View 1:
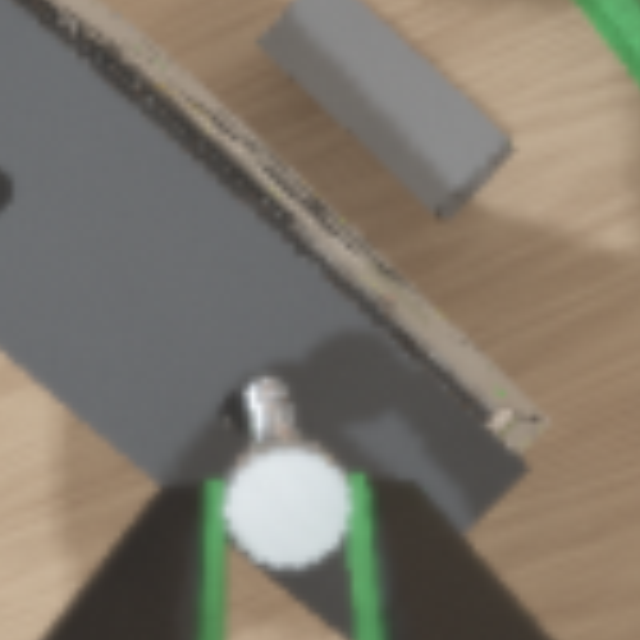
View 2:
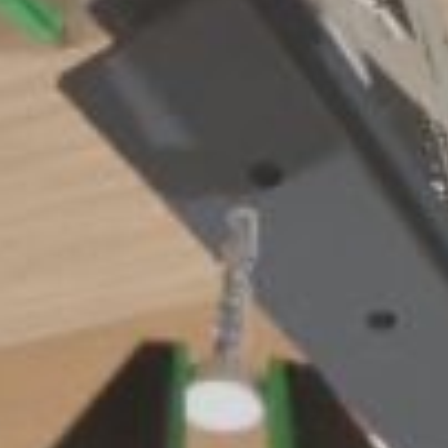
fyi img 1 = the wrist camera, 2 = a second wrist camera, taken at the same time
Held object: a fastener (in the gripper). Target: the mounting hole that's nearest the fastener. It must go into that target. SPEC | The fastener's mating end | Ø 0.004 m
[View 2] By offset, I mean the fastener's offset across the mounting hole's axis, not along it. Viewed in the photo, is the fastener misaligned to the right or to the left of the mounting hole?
Left
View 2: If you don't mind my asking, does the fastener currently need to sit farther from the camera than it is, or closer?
closer
